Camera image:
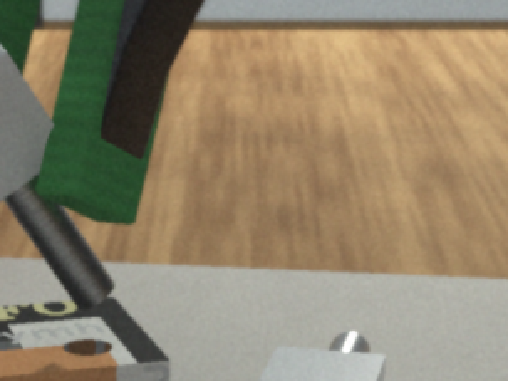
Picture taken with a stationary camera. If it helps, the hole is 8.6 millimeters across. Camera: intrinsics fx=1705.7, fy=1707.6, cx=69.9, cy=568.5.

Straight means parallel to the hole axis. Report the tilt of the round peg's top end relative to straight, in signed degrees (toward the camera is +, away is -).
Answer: +12.6°
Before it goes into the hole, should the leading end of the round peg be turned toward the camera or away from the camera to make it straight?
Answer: toward
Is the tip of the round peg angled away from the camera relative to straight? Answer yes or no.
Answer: yes
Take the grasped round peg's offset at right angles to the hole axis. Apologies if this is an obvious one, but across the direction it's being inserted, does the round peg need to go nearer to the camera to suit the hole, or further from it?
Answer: nearer
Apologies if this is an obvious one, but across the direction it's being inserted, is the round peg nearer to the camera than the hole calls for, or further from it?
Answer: further
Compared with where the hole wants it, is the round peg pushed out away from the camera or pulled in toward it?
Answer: Pushed out
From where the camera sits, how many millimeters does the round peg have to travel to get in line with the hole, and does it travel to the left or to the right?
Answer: 1.4 mm, to the left
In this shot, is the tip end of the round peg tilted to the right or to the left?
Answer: It's tilted to the right.
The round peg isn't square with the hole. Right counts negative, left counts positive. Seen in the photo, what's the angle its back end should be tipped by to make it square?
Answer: -30.4°
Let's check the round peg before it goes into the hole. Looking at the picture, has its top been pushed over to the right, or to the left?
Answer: Left
